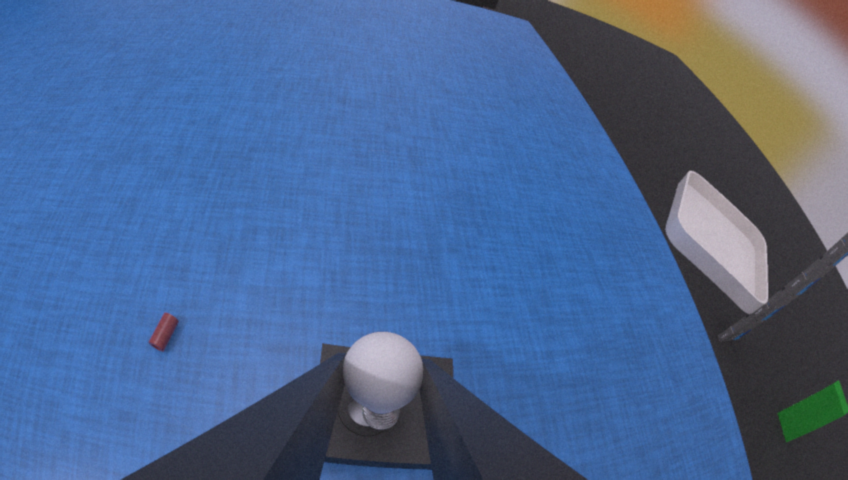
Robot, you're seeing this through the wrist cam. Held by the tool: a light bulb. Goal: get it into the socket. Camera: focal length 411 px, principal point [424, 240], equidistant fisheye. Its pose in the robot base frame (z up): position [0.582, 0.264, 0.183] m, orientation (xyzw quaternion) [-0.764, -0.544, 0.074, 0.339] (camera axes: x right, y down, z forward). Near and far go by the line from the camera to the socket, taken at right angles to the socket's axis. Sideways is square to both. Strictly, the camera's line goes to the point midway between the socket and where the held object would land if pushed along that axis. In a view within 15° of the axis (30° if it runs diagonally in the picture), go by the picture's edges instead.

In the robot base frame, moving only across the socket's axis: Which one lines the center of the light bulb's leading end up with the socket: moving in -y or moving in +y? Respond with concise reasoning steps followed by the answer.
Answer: Move right ≈ -5.8 mm, along [0.79, 0.61, 0.00]
Move away from the camera ≈ 1.4 mm, along [-0.61, 0.79, 0.00]
y: -5.8 × 0.61 + 1.4 × 0.79 = -2.4 mm
Answer: -y

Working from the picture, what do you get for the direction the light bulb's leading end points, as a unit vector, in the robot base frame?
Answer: [0.27, 0.03, -0.96]

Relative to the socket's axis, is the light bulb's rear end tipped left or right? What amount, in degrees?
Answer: 14 degrees left

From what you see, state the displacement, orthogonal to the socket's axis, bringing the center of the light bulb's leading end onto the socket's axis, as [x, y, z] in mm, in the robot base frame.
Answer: [-5.4, -2.4, 0.0]

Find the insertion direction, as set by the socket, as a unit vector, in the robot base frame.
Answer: [0.00, 0.00, -1.00]

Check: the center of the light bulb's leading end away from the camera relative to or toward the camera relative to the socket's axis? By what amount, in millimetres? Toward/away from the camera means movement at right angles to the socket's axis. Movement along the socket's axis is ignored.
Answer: 1.4 mm toward

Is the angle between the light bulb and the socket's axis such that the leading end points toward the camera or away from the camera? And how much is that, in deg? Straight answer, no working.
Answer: 8 degrees toward

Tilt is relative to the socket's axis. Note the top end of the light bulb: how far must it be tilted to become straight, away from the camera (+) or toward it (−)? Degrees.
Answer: -8°

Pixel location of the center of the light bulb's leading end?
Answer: [380, 414]

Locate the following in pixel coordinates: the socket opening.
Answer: [366, 407]

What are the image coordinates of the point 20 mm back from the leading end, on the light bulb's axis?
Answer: [382, 387]

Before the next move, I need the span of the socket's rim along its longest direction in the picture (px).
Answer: 38

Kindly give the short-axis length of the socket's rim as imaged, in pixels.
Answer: 35

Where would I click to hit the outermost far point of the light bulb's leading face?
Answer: [389, 401]

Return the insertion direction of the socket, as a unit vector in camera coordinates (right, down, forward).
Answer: [-0.26, 0.60, 0.76]

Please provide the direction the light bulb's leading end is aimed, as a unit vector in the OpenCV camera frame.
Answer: [-0.11, 0.78, 0.61]

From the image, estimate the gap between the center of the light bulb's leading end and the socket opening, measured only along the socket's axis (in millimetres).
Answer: 7.1

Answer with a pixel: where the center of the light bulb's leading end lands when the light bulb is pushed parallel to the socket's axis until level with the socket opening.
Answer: [377, 418]

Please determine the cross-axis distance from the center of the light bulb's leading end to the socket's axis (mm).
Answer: 5.9
